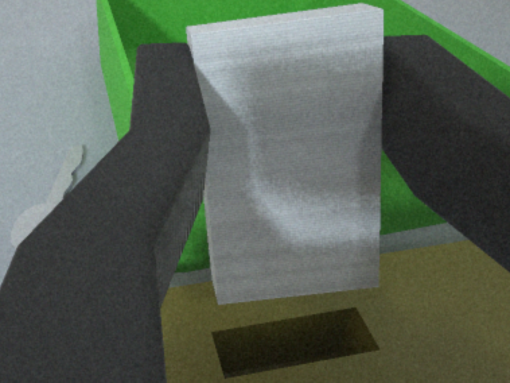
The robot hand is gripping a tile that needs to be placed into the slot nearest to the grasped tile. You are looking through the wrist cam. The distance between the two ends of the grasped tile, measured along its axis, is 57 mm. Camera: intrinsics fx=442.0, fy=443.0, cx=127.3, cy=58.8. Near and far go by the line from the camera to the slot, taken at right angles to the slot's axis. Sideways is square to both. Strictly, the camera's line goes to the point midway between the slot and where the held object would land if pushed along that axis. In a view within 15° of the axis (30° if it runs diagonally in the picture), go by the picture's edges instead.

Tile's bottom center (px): [291, 283]
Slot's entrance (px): [294, 340]
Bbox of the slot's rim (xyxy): [211, 307, 380, 378]
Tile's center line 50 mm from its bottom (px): [281, 54]
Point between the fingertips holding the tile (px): [276, 79]
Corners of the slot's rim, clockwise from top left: [211, 332], [355, 307], [380, 349], [224, 378]
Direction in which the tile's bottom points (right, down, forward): [0.14, 0.95, 0.26]
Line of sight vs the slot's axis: 29°
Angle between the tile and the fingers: 108°
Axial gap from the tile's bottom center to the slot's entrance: 14.2 mm
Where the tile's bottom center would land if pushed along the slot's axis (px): [280, 319]

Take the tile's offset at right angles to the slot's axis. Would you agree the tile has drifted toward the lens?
No

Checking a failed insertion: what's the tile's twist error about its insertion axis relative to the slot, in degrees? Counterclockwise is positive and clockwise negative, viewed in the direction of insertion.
-7°

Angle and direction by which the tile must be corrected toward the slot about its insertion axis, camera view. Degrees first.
7° counterclockwise

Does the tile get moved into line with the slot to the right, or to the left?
right

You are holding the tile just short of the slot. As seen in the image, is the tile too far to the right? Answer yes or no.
No

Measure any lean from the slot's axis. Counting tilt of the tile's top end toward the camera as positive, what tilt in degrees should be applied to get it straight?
11°

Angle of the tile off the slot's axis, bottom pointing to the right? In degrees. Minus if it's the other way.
15

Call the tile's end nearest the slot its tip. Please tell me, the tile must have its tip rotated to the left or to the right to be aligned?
To the left.
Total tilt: 18°
